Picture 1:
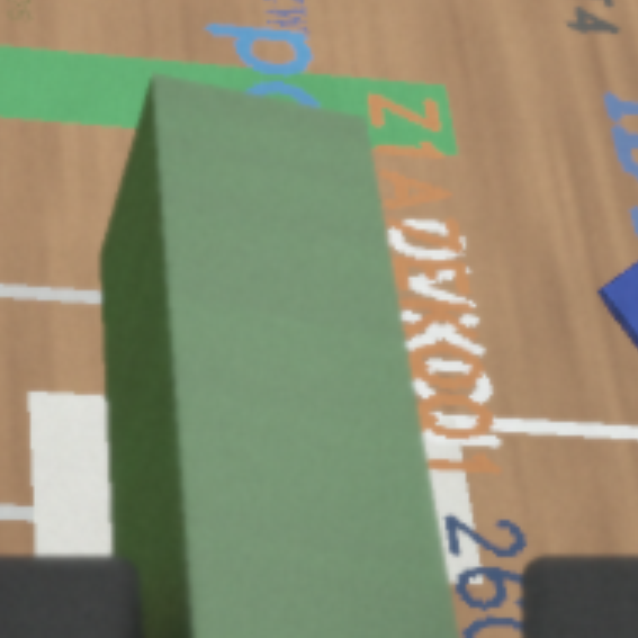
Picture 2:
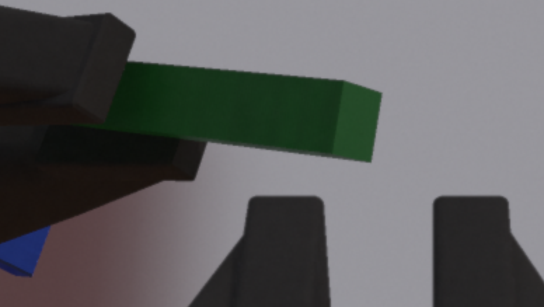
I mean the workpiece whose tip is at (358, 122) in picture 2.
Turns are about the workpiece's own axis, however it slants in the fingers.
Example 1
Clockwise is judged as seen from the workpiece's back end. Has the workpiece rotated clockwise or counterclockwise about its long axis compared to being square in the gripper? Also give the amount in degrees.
clockwise, 17°
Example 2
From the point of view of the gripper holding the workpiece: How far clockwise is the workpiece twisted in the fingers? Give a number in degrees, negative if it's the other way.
17
